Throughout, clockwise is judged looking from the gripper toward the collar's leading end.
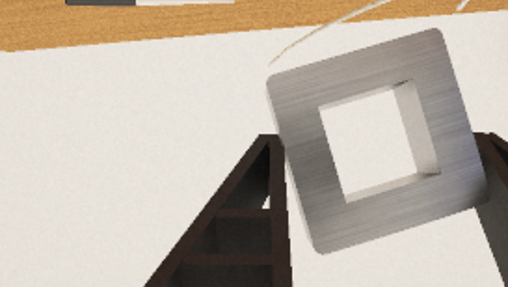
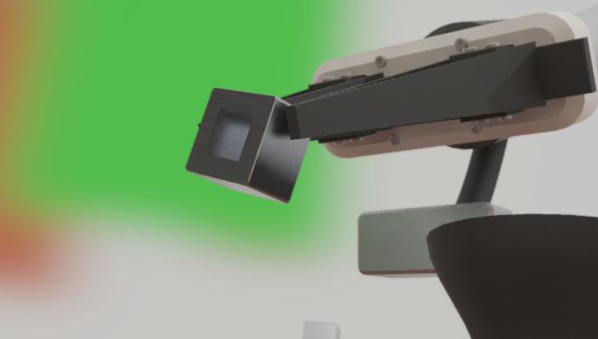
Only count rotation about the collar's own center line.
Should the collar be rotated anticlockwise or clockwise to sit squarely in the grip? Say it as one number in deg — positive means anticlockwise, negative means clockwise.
-16
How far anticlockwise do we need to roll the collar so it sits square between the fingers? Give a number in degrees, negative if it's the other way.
-16
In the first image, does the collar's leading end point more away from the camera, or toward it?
Away
